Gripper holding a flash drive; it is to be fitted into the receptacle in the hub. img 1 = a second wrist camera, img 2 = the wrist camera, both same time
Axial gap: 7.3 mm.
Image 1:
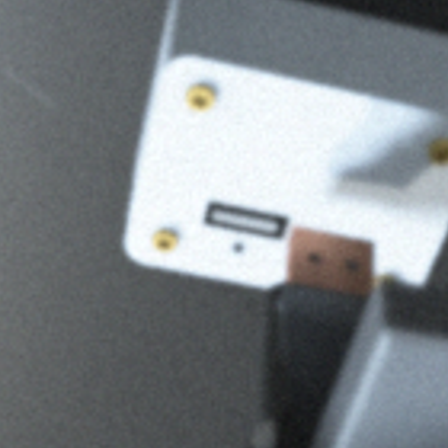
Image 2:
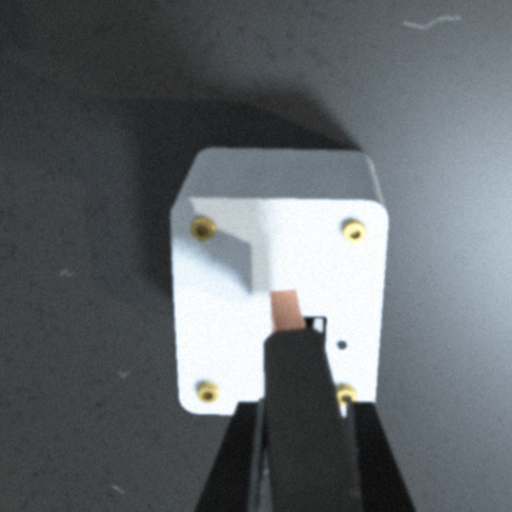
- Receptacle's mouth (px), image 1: x=246, y=220
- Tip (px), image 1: x=330, y=241
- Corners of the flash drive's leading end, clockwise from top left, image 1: x=293, y=222, x=376, y=238, x=367, y=259, x=285, y=243
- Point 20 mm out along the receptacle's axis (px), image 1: x=242, y=314
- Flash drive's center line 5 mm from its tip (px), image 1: x=329, y=268
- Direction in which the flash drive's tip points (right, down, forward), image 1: [0.05, -0.80, 0.59]
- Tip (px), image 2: x=283, y=319
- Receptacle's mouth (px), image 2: x=313, y=343
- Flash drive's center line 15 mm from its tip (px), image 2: x=295, y=395
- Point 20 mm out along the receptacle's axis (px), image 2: x=315, y=444
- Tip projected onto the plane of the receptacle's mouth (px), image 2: x=285, y=290
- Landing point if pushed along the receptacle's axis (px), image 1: x=329, y=208
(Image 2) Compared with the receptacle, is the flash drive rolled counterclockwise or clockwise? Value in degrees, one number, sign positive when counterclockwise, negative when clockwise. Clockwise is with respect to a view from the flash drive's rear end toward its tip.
1
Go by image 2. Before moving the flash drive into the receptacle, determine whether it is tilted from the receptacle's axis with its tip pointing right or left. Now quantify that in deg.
9 degrees left
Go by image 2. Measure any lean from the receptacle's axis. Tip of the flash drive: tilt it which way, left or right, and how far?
9° to the right
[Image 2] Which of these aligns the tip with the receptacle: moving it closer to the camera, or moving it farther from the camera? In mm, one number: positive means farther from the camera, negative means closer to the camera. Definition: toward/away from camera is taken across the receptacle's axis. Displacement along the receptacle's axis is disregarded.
11.3
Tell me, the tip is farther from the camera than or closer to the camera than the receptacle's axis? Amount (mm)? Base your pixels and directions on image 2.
11.3 mm closer
